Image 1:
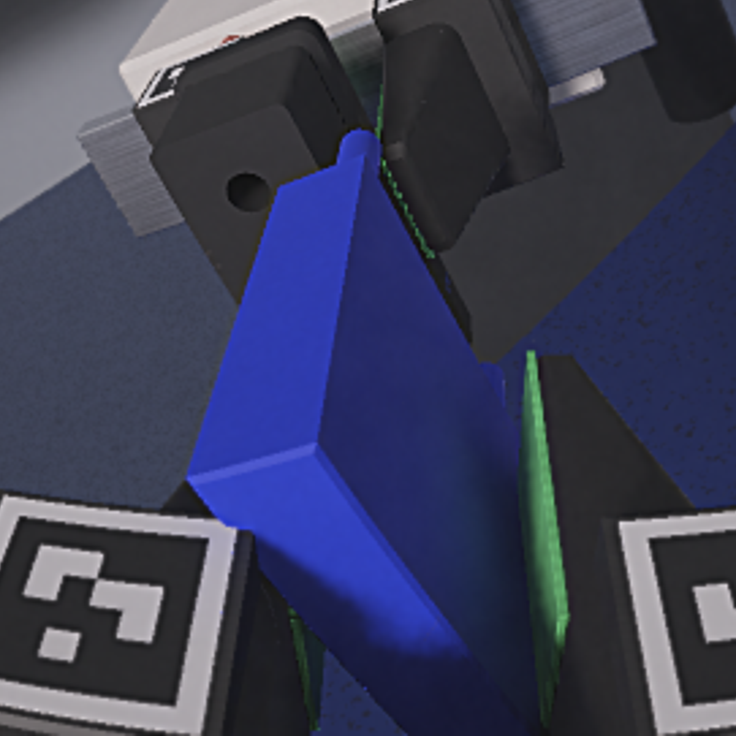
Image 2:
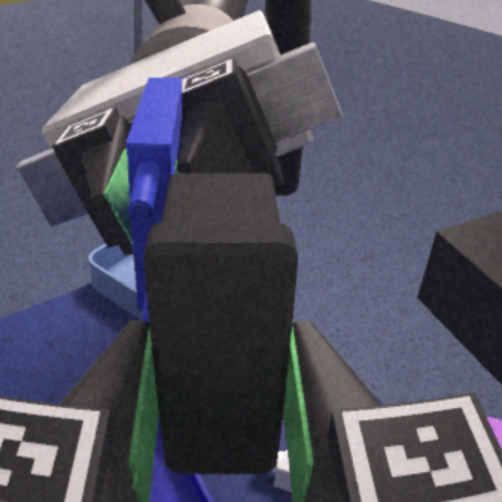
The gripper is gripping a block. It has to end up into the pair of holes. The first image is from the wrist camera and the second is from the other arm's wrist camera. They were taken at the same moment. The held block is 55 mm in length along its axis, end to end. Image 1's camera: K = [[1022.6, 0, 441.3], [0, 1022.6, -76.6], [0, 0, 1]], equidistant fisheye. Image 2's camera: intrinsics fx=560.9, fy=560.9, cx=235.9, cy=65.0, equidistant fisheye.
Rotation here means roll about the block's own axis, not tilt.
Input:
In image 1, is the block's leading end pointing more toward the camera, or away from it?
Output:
away
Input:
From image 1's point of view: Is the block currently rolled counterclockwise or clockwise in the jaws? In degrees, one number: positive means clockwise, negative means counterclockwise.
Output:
-24.5
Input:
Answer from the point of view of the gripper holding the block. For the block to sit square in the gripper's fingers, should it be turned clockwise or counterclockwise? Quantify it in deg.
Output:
clockwise, 24.5 deg
